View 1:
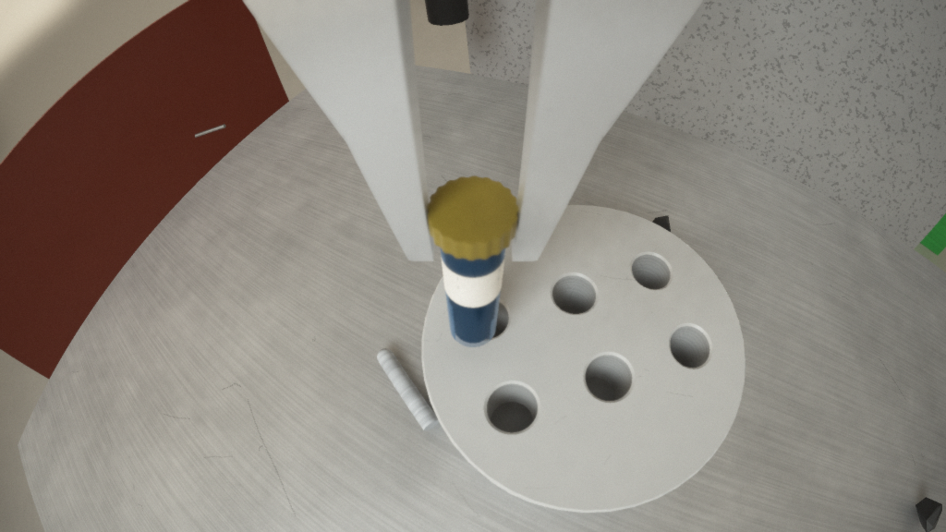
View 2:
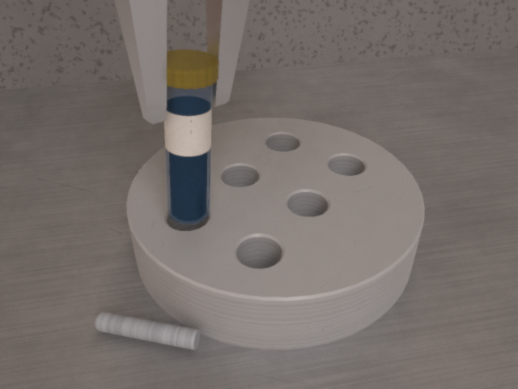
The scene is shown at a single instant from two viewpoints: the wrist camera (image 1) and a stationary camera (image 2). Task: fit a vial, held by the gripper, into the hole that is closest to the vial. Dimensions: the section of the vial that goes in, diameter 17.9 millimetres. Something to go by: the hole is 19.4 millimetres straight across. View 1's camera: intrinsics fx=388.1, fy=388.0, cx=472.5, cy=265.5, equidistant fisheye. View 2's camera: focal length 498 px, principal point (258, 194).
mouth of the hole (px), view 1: (485, 317)
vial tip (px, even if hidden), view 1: (472, 327)
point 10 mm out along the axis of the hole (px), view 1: (484, 305)
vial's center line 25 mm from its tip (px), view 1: (472, 295)
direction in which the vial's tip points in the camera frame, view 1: [0.00, 0.56, 0.83]
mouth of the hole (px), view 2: (187, 215)
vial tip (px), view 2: (188, 213)
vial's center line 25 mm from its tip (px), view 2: (188, 163)
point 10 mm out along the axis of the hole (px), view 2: (185, 198)
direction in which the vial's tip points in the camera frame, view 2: [-0.07, 0.82, 0.56]
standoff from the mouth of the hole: 9.3 mm
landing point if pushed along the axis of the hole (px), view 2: (190, 229)
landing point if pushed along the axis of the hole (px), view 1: (474, 336)
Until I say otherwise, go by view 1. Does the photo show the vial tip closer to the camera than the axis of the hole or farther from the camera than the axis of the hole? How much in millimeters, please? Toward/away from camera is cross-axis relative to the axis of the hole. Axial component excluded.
8.0 mm closer
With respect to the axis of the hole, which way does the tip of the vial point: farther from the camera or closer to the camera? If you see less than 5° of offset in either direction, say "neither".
neither
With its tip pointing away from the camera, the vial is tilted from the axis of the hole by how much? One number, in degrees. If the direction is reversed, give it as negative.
1
